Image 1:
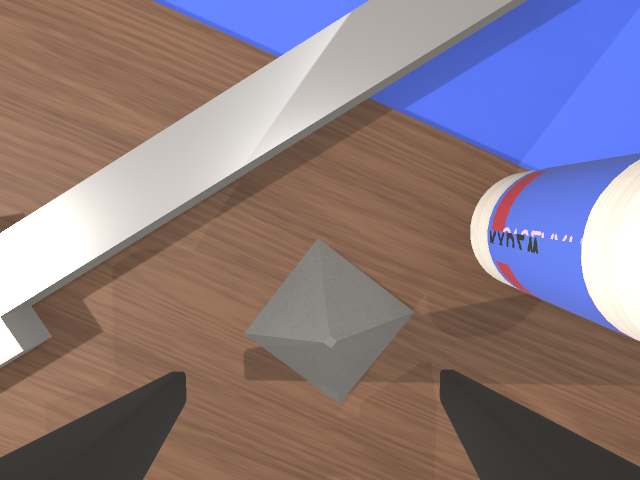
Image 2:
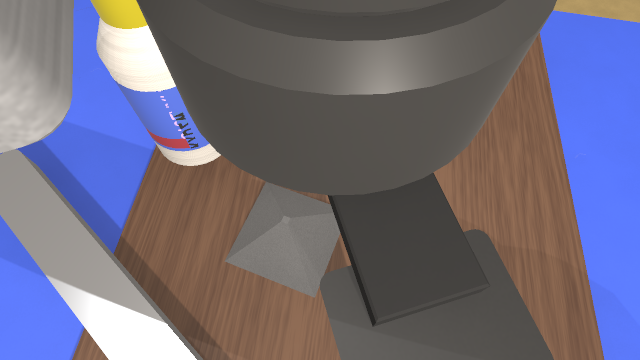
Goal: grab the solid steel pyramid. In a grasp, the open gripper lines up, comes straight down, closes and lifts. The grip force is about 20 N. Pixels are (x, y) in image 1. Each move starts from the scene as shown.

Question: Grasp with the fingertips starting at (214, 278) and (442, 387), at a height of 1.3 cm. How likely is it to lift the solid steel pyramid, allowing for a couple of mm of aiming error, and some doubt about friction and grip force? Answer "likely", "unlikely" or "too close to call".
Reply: unlikely

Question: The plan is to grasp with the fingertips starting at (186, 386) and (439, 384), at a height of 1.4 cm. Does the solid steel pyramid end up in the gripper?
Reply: No
